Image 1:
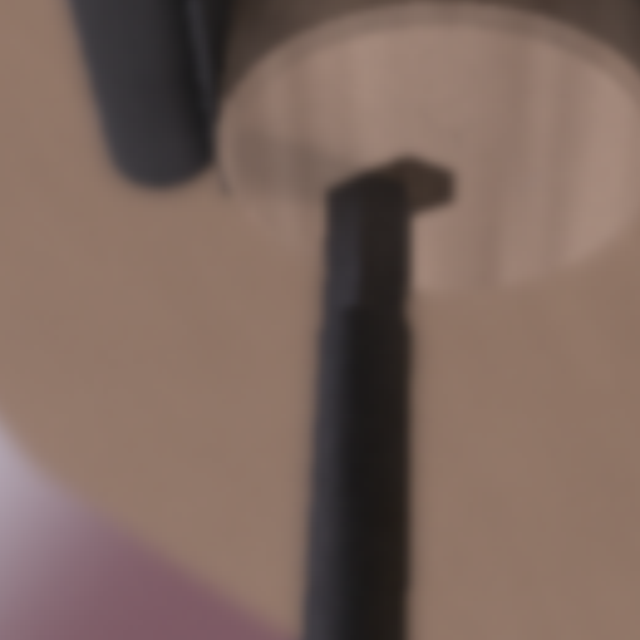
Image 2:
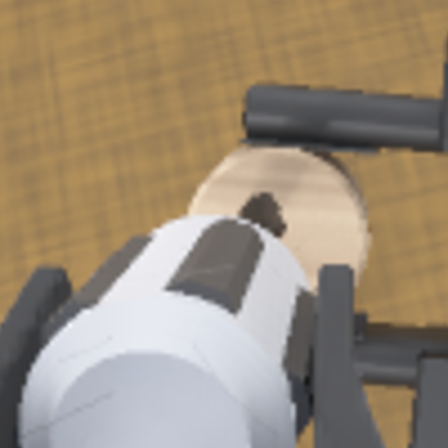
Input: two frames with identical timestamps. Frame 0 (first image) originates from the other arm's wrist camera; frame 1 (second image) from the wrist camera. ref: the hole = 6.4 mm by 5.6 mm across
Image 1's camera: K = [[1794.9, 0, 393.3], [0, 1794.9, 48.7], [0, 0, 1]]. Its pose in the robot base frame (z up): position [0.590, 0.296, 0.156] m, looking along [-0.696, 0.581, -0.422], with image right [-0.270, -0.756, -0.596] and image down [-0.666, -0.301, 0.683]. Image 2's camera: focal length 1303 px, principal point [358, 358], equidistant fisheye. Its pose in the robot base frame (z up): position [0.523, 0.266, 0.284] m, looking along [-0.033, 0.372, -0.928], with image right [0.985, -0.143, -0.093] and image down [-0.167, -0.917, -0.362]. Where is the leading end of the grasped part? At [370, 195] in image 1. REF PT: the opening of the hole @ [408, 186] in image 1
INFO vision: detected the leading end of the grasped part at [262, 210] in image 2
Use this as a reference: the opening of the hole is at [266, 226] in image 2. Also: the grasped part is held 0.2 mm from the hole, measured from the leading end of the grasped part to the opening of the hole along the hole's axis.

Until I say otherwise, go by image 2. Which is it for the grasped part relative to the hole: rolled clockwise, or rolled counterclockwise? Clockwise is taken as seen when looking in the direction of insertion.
Counterclockwise
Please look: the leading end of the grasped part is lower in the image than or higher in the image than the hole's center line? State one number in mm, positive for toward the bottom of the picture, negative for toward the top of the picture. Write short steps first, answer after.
Tip at [262, 210], hole at [266, 226]
Gap along the axis ≈ 0.2 mm
Pushed straight in, it lands at [262, 209]
Its miss has a component of 16.3 px toward the top of the picture
Scale that way ≈ 6.69 px/mm
Offset = 16.3 / 6.69 = 2.4 mm
So: -2.4
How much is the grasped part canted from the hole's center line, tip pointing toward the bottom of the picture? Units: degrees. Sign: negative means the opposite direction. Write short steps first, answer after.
Tip at [262, 210]
50 mm back along its center line: [228, 280]
If it were straight, that would be at [228, 280]
The difference has a component of 0.0 px toward the bottom of the picture
At about 8.92 px/mm, that's 0.0 / 8.92 = 0.0 mm
Its back end leans asin(0.0 / 50) = 0° that way
So: 0
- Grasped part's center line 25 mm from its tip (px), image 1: [357, 574]
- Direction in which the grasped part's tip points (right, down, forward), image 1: [0.02, -0.74, 0.68]
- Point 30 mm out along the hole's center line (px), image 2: [248, 266]
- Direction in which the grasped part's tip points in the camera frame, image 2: [0.00, -0.27, 0.96]
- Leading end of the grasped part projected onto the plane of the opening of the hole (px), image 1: [370, 193]
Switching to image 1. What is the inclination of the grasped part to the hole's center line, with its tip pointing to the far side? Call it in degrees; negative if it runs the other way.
0
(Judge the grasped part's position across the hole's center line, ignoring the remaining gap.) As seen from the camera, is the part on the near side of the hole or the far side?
far
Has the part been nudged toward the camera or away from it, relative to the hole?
Away from it
